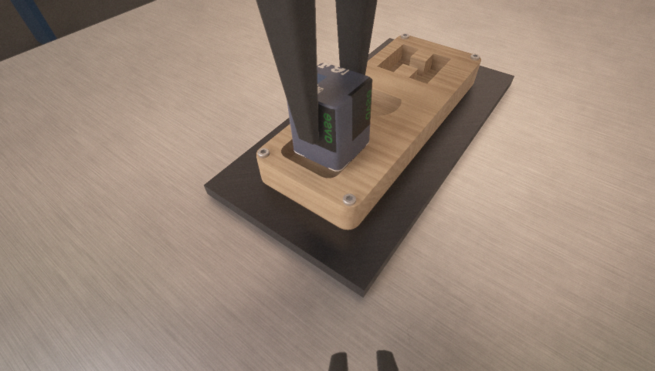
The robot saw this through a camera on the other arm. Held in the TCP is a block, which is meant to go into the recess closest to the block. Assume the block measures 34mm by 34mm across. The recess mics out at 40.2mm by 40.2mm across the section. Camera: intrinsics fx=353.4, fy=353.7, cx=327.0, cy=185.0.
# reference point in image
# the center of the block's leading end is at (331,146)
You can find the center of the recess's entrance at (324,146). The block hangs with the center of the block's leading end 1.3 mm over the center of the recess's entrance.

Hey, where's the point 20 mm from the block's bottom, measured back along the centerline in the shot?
(330,118)

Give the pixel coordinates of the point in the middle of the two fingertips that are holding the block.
(331,122)

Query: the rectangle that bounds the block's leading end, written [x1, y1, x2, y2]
[293, 123, 369, 172]

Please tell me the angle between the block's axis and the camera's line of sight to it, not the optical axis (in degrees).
50

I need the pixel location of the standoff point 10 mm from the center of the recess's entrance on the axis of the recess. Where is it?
(323,133)

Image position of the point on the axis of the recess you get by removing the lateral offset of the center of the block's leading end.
(323,145)

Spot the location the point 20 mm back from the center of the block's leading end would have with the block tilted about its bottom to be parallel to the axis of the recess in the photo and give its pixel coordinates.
(331,119)

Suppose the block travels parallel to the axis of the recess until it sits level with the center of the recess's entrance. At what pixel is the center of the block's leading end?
(331,147)

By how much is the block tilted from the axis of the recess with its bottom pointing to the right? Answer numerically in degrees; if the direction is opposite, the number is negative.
1

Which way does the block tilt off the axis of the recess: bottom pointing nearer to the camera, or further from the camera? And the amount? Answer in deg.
3° nearer
